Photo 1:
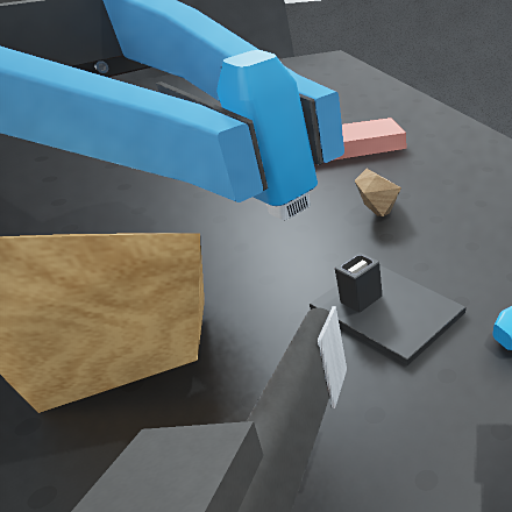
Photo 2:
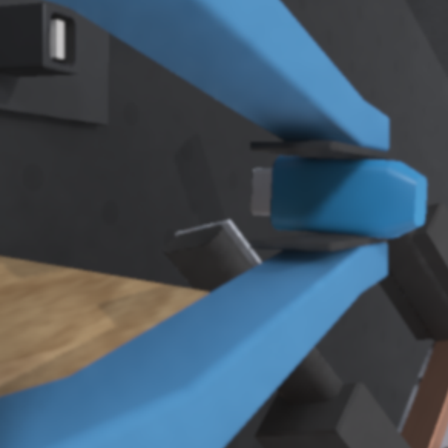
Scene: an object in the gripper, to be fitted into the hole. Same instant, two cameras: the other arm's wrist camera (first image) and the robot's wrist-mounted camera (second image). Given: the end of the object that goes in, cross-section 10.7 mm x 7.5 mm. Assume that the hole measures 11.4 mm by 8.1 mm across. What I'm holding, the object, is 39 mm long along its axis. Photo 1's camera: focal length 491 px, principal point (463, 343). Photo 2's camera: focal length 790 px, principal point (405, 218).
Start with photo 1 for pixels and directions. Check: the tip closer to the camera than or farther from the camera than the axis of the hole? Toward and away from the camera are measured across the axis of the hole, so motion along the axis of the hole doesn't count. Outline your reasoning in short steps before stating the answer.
Photo 1: tip at (290, 209), hole at (357, 264)
Photo 2: tip at (259, 191), hole at (62, 39)
Let g be the gap along the axis, d the offset away from photo 1's camera, and s the offset to the right in photo 1
s ≈ -18.6 mm
In photo 1 it looks 17.4 mm out along the axis: 0.82 g + 0.57 d + 0.03 s = 17.4
In photo 2 it looks 36.8 mm out along the axis: 0.76 g - 0.4 d + 0.52 s = 36.8
Solving: g = 44.2 mm, d = -32.1 mm
Answer: closer
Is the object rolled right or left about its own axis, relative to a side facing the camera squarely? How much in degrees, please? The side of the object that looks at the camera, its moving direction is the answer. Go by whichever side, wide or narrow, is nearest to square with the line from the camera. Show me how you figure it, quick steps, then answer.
Across its tip, its midline runs from (275, 217) to (304, 201)
Square to the camera, that would run from (271, 212) to (309, 206)
So it's rolled about 34° right
Answer: 34 degrees right
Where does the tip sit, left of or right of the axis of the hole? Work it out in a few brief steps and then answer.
Tip at (290, 209), hole at (357, 264)
Gap along the axis ≈ 44.6 mm
Pushed straight in, it lands at (315, 323)
Its miss has a component of 50.4 px left
Scale that way ≈ 2.7 px/mm
Offset = 50.4 / 2.7 = 18.7 mm
Answer: left
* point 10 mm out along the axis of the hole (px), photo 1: (354, 243)
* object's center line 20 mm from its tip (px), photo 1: (272, 141)
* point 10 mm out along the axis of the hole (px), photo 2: (98, 37)
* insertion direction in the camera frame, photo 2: [-0.95, -0.02, 0.31]
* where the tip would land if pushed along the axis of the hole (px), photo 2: (100, 189)
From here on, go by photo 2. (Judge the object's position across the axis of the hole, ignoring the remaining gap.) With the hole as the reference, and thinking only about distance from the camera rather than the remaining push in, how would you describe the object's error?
Further from the camera than the target
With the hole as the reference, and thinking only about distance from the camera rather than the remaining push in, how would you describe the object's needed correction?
Closer to the camera
